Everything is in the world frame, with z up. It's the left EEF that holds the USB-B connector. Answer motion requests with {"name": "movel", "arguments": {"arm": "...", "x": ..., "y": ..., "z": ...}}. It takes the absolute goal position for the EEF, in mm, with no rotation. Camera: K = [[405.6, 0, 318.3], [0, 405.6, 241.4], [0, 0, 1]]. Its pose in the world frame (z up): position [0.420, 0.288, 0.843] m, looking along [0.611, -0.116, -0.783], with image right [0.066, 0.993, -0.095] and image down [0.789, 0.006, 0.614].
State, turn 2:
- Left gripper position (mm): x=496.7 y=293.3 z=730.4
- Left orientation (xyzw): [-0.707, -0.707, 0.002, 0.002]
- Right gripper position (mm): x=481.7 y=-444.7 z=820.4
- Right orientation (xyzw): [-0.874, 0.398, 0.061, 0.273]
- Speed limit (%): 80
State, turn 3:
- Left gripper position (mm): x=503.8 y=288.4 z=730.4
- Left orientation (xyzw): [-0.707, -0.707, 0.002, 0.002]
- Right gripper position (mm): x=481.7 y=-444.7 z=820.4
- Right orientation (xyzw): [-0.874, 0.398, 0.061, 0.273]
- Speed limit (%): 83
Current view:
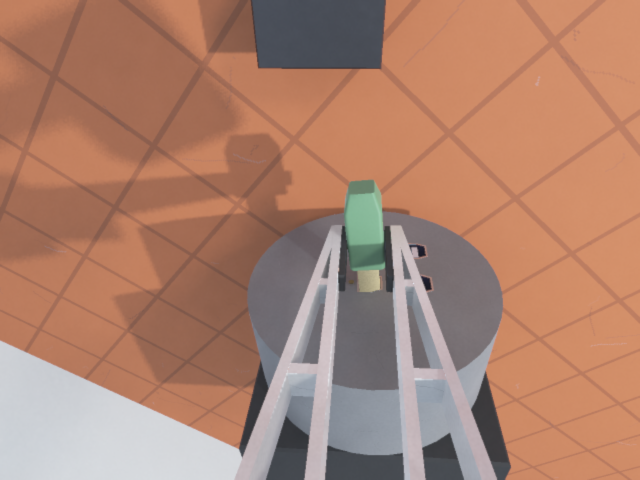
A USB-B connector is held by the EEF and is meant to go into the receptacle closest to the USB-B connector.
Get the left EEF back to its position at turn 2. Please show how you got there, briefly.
Now at x=503.8 y=288.4 z=730.4
Move by x=-7.1 y=4.9 z=0.0
x: 503.8 - 7.1 = 496.7
y: 288.4 + 4.9 = 293.3
z: 730.4 + 0.0 = 730.4
=> {"name": "movel", "arguments": {"arm": "left", "x": 496.7, "y": 293.3, "z": 730.4}}
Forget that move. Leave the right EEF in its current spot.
{"name": "movel", "arguments": {"arm": "right", "x": 481.7, "y": -444.7, "z": 820.4}}
